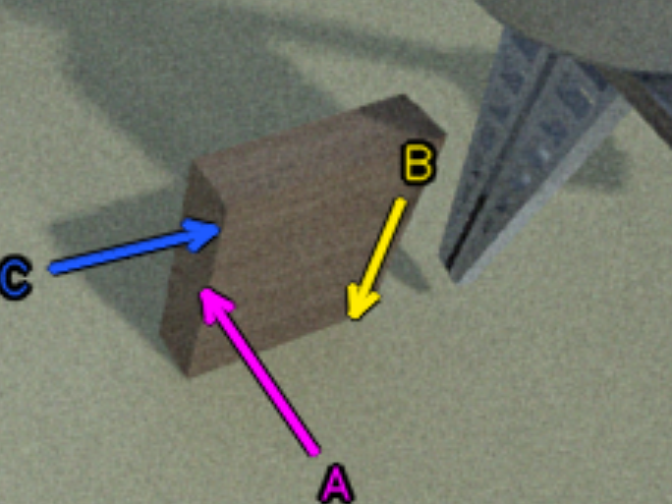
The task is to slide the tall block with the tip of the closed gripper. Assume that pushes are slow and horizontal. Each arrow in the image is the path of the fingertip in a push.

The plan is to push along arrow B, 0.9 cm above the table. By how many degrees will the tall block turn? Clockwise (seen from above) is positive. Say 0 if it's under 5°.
20
